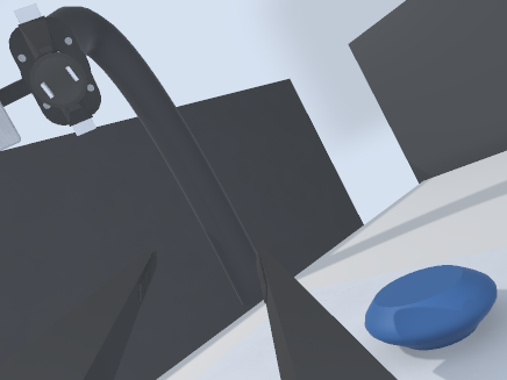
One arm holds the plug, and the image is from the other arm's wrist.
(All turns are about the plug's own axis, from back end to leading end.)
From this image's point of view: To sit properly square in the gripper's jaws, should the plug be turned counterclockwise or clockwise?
Clockwise
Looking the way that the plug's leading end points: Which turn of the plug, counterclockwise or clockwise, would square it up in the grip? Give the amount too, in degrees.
Counterclockwise, 12°
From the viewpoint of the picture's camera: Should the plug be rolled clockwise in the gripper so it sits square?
Yes
